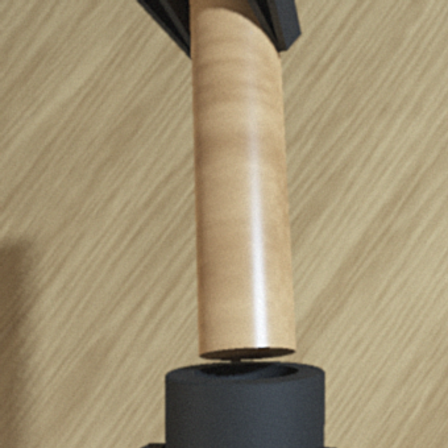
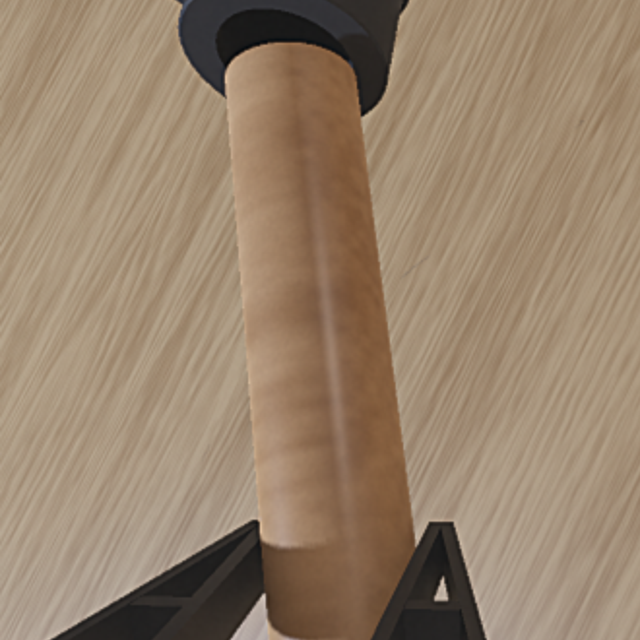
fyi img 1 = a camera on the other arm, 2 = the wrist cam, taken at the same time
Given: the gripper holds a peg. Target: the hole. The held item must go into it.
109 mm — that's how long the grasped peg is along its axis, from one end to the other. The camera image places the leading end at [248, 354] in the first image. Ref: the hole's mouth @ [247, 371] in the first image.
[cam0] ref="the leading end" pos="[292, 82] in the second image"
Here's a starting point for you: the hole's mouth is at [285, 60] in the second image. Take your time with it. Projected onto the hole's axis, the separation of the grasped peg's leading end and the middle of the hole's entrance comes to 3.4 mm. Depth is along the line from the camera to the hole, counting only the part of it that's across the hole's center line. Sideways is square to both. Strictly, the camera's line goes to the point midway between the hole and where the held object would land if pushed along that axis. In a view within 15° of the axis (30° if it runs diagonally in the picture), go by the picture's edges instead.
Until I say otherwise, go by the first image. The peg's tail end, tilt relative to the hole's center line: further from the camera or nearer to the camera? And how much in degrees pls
15 deg further
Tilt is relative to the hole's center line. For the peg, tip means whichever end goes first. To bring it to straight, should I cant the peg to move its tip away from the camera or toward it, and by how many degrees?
Tip away from the camera, 15°
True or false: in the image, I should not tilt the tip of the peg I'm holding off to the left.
False
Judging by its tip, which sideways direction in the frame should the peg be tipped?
Left
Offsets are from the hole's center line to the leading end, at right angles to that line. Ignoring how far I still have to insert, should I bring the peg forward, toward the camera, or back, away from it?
I should bring it forward.
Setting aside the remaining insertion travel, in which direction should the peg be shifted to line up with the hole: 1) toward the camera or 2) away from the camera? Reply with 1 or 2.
1
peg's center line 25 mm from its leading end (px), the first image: [244, 243]
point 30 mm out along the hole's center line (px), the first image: [248, 229]
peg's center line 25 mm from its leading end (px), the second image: [306, 218]
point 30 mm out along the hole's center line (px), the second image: [248, 209]
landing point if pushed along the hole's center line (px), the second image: [296, 67]
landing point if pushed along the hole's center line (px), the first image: [248, 369]
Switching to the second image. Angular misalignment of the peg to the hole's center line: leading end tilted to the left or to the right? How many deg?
15 deg left
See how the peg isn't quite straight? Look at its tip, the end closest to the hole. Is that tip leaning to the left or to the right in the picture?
Left
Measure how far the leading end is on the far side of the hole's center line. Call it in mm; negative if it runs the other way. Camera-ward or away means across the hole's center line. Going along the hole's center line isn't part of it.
0.8
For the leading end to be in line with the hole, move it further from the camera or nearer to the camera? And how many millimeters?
0.8 mm nearer
